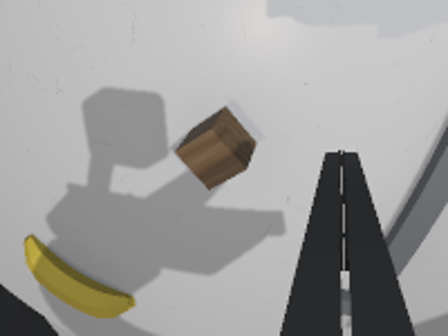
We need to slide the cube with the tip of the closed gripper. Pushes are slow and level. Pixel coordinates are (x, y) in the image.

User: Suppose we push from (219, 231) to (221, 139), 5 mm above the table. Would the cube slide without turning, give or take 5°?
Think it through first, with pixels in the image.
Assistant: In the image, it goes mostly up.
The center of mass is at (217, 147). Projected to the push's height, it's at (221, 140).
The push's line passes through the center of mass.
Pushing up, through the center of mass, slides it with almost no turn.
Answer: Yes
